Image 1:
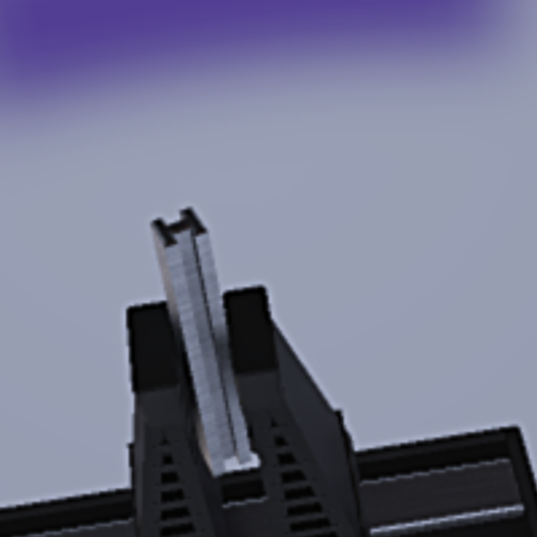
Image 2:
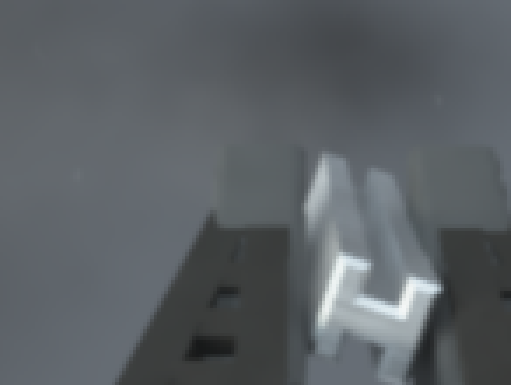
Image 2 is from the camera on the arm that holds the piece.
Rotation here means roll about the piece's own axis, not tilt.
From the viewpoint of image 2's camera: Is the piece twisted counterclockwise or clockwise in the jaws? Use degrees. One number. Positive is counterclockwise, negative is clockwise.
-18

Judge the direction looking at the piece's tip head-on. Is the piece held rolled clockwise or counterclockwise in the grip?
Counterclockwise

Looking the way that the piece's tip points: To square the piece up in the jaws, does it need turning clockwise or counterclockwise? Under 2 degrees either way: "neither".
Counterclockwise

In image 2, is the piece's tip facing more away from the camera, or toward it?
Away

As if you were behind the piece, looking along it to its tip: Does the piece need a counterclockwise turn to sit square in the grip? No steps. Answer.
Yes
